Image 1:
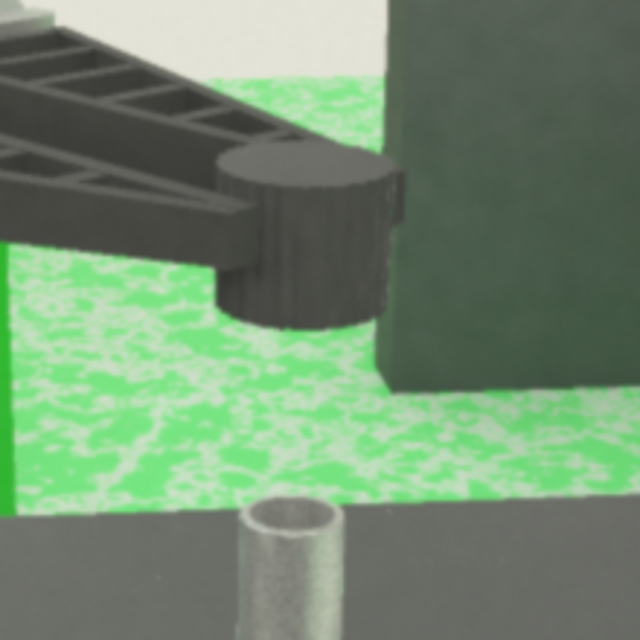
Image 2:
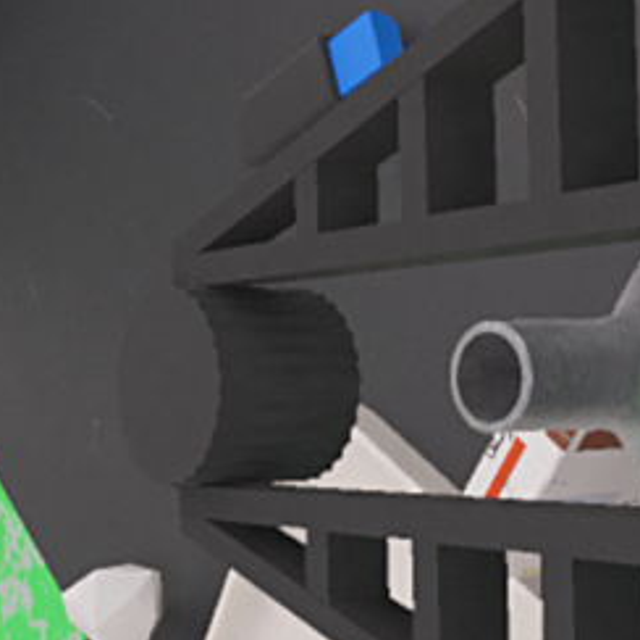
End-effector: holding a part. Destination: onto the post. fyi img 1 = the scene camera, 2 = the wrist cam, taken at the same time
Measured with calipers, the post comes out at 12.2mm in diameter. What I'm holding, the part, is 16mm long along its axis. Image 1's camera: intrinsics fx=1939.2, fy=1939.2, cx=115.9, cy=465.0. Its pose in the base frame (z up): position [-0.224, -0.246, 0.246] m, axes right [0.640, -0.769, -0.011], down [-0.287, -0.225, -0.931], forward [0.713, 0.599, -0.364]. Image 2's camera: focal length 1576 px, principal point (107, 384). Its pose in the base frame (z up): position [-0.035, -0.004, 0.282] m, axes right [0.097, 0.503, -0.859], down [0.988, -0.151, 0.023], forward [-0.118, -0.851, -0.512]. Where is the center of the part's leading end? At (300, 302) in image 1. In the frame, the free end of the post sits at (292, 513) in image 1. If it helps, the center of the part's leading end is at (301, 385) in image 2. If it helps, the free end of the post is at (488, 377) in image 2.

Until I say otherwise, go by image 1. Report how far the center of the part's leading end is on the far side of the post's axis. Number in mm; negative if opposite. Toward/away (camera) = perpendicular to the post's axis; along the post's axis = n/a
0.1
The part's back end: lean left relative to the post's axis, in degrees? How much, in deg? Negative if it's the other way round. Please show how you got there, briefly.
Leading end at (300, 302)
10 mm back along its center line: (303, 215)
If it were straight, that would be at (302, 214)
The difference has a component of 1.2 px right
At about 9.23 px/mm, that's 1.2 / 9.23 = 0.1 mm
Its back end leans asin(0.1 / 10) = 1° that way, so its leading end points left
=> -1
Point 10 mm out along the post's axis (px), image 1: (294, 432)
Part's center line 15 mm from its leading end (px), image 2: (173, 385)
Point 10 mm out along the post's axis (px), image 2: (418, 379)
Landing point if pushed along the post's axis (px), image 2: (487, 379)
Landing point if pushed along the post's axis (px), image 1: (294, 513)
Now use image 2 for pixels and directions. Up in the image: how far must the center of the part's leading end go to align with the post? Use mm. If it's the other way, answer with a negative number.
0.3
